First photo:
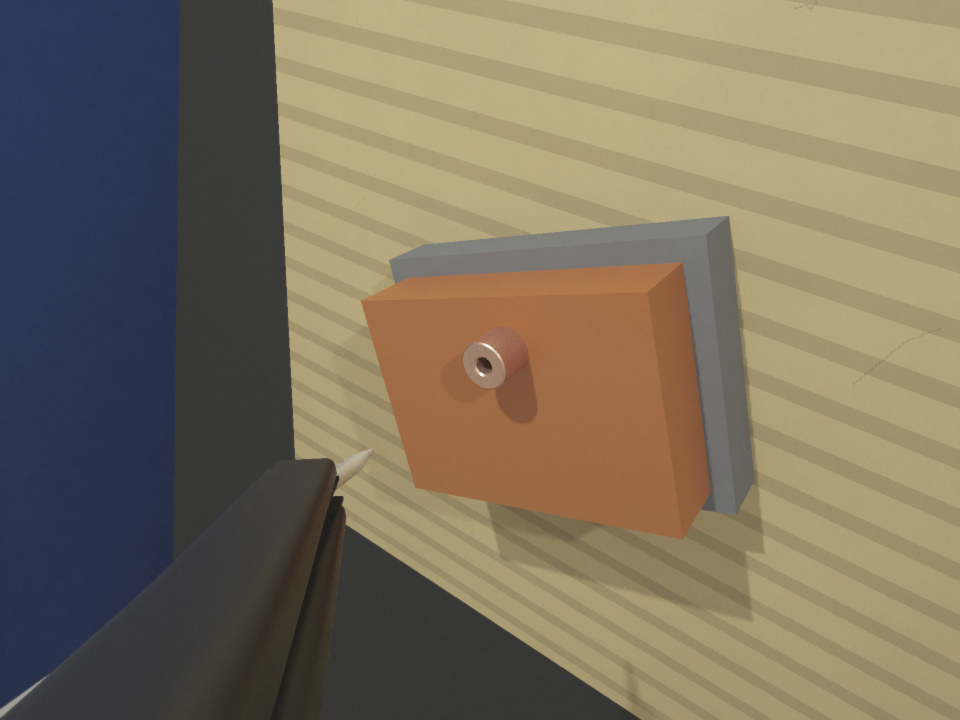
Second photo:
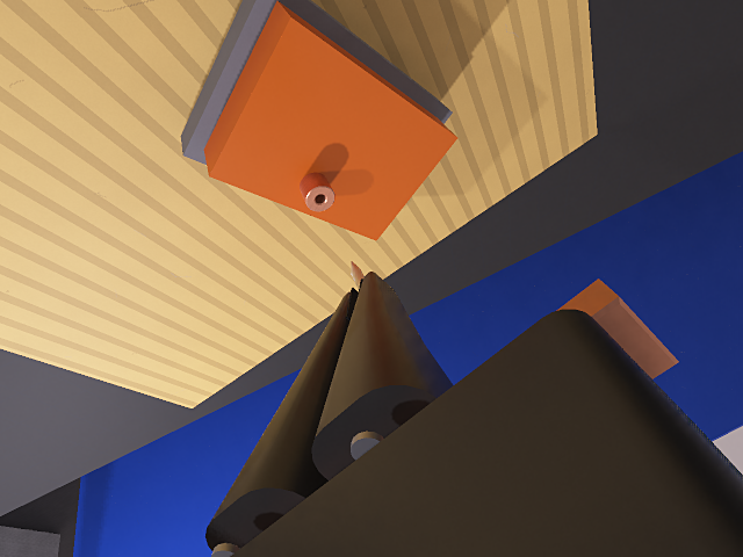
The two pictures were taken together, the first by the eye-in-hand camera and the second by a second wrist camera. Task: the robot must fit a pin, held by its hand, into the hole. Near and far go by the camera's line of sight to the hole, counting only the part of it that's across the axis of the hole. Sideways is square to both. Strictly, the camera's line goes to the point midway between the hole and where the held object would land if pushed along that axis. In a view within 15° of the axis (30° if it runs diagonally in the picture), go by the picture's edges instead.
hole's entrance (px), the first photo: (482, 366)
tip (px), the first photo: (373, 448)
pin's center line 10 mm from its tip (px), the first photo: (342, 473)
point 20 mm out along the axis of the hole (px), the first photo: (436, 400)
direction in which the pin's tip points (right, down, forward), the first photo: [0.53, -0.40, 0.75]
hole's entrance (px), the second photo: (320, 199)
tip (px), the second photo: (351, 261)
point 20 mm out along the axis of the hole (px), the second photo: (333, 226)
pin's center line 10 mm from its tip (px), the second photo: (359, 279)
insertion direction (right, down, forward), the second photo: [-0.35, -0.68, 0.64]
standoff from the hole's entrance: 42.7 mm
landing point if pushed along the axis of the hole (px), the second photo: (320, 198)
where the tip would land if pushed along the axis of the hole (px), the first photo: (484, 368)
